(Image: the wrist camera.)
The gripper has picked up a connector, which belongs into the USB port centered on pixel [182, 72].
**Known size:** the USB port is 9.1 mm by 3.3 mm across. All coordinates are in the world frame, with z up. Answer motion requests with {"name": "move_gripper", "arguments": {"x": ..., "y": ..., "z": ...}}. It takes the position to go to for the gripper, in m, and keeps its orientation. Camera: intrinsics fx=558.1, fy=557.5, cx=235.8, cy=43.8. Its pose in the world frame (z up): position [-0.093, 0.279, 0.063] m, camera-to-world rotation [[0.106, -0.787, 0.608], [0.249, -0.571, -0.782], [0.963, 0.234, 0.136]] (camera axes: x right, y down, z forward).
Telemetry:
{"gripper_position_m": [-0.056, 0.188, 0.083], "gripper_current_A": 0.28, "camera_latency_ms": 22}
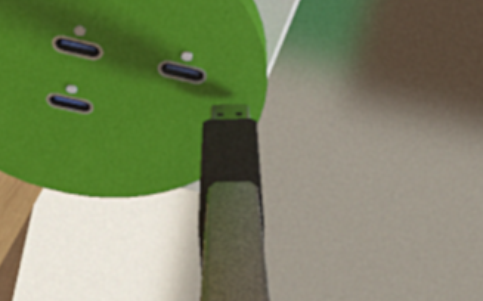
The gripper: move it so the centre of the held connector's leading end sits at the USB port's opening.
{"name": "move_gripper", "arguments": {"x": -0.053, "y": 0.192, "z": 0.072}}
